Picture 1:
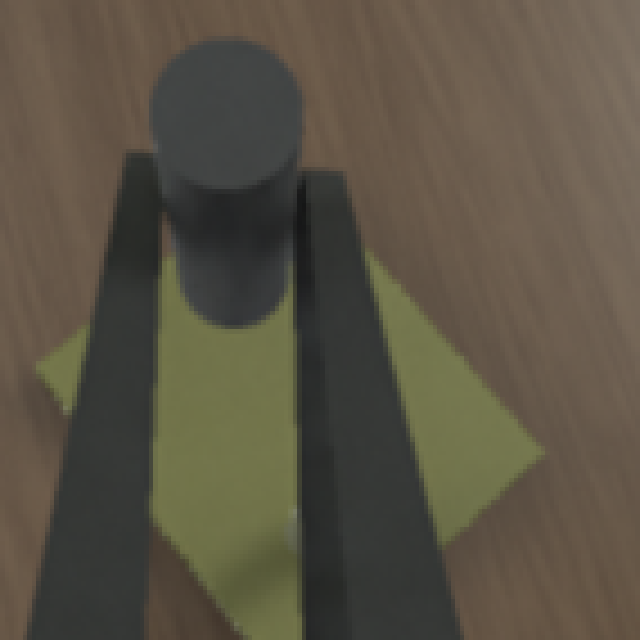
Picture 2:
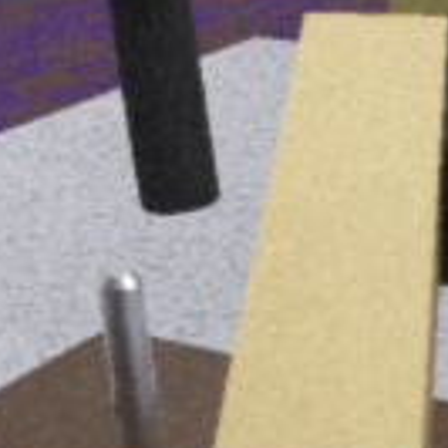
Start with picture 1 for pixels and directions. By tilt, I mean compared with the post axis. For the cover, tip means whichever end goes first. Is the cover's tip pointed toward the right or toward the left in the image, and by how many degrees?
Toward the right, 3°
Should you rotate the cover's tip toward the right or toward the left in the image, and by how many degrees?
Toward the left, 3°
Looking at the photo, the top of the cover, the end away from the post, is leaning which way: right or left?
left
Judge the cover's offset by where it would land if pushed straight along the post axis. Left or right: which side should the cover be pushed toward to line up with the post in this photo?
right
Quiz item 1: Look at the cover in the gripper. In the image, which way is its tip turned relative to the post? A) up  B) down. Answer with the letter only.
A
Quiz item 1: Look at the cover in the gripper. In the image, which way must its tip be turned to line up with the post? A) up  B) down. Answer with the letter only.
B
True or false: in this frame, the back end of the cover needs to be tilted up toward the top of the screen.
True
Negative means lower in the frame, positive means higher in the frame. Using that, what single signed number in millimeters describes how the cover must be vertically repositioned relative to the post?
-20 mm
